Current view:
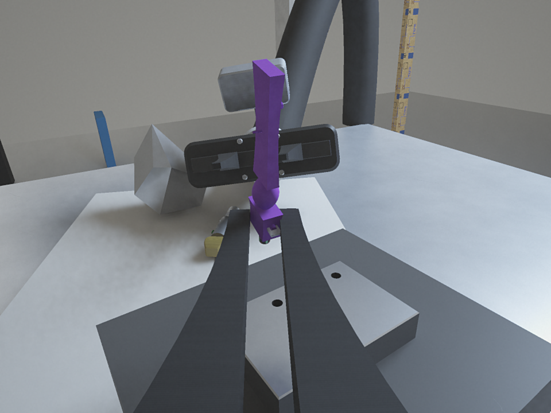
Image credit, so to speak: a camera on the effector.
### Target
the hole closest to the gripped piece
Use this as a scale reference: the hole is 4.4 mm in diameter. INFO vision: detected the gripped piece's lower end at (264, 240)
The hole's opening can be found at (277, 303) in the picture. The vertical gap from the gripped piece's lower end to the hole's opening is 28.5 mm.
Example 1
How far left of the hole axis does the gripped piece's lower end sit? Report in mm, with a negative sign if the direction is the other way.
3.6
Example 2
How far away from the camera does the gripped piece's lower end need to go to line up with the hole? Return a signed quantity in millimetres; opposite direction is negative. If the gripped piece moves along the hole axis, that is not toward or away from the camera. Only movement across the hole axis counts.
0.7
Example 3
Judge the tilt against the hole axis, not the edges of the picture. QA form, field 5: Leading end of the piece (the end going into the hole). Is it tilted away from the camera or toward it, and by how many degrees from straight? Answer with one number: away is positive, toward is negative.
16°
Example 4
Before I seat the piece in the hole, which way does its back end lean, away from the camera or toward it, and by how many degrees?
Toward the camera, by 16 degrees.
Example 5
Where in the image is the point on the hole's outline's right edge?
(282, 302)
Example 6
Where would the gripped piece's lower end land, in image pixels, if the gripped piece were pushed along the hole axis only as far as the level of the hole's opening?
(267, 304)
